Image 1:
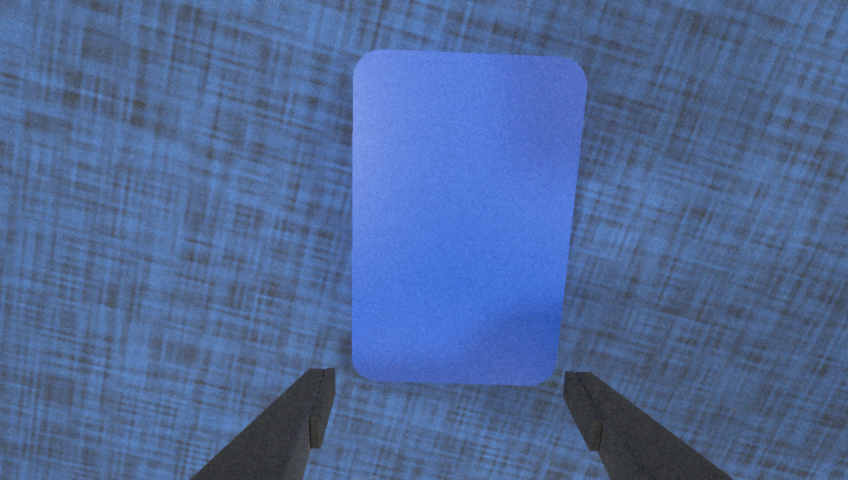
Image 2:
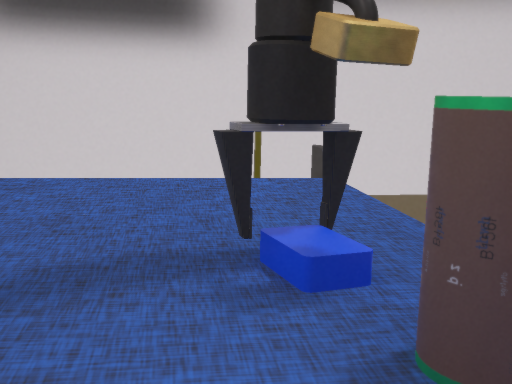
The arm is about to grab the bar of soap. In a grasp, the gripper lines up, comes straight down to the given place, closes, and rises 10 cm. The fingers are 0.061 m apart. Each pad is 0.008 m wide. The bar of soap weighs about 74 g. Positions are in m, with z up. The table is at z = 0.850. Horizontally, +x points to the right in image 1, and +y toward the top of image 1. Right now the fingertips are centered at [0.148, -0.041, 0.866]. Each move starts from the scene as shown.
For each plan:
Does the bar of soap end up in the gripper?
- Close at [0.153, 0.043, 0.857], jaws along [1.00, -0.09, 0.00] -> No.
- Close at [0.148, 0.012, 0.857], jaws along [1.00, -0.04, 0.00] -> Yes.
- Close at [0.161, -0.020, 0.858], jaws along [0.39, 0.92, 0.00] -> No.
